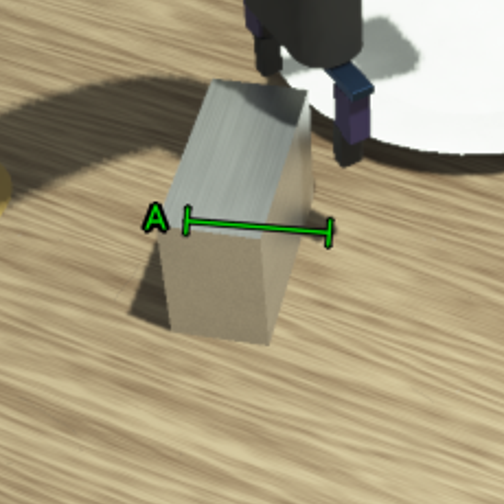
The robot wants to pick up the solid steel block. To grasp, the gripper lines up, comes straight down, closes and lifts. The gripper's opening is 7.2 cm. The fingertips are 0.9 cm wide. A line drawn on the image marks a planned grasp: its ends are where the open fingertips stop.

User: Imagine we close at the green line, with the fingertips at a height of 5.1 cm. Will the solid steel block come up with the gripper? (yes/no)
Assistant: no
